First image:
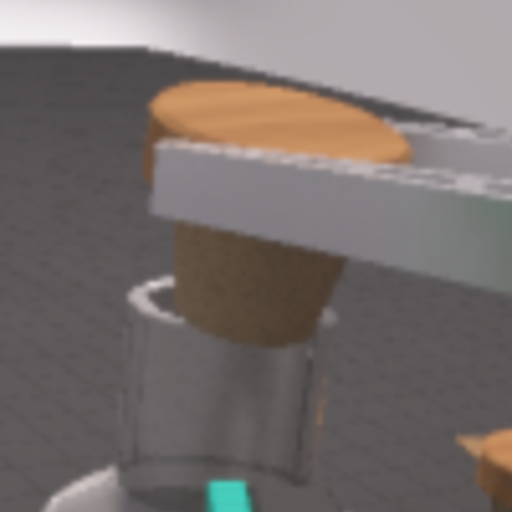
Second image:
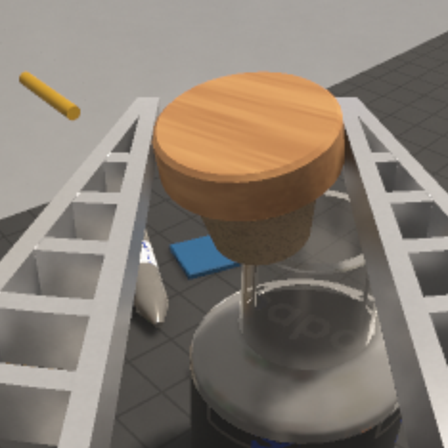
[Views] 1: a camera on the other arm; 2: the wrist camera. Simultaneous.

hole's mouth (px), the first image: x=232, y=303
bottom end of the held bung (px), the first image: x=245, y=314
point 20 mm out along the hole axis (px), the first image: x=243, y=179
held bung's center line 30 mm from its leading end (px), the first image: x=283, y=123
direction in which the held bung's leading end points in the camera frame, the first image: [-0.12, 0.86, 0.49]
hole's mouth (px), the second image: x=316, y=226
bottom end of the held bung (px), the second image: x=261, y=231
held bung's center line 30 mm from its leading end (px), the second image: x=246, y=120
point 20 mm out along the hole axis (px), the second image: x=322, y=151
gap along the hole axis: 2.0 mm
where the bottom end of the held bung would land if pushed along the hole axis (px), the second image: x=261, y=238
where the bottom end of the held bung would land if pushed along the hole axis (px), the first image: x=244, y=327

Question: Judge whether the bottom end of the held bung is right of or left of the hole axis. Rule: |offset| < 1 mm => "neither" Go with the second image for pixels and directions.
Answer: left

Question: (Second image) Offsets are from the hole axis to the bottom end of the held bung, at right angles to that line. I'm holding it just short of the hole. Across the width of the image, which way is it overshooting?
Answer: To the left.

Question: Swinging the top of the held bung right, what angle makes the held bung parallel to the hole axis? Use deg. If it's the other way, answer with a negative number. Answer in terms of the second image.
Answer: 7.1

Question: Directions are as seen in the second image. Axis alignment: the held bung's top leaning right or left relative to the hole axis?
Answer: left

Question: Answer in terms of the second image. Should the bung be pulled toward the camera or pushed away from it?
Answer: pushed

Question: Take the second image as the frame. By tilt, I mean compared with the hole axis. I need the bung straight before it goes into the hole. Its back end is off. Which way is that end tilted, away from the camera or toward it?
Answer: Toward the camera.

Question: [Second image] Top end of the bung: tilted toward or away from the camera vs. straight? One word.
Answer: toward

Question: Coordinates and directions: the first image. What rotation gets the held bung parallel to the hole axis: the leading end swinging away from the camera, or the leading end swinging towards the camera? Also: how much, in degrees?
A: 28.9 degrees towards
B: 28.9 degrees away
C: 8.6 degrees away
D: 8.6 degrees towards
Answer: D

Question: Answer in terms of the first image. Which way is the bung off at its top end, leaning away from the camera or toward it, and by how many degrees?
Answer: Toward the camera, 8.6°

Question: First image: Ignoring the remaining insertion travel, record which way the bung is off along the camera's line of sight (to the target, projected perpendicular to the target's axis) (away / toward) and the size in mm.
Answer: Toward, 12.9 mm

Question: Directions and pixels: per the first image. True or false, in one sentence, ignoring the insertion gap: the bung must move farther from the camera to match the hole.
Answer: True, it must move farther from the camera.
